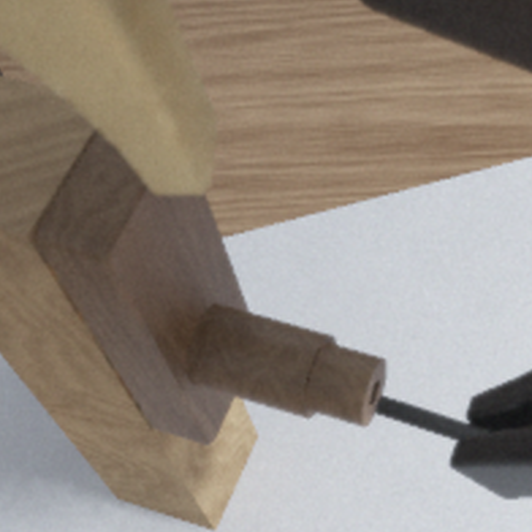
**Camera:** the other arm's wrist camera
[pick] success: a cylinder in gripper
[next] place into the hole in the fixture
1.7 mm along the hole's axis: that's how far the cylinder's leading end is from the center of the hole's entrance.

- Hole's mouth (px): (374, 392)
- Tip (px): (379, 404)
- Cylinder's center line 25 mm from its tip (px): (470, 434)
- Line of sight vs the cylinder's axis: 76.6 degrees
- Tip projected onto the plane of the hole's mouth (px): (373, 402)
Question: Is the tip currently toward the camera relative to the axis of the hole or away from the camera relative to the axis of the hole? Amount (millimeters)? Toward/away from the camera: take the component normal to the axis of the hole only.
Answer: Hard to tell from this view: somewhere between 4 mm toward and 10 mm away. I'd look again from closer, or from another side.
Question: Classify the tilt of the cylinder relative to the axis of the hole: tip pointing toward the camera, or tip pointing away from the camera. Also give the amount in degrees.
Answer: Hard to tell from this view: probably between 17.0 degrees toward and 12.0 degrees away. A closer look or another angle would help.
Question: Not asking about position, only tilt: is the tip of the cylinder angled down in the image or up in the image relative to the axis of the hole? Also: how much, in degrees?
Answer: Up, 1.9 degrees
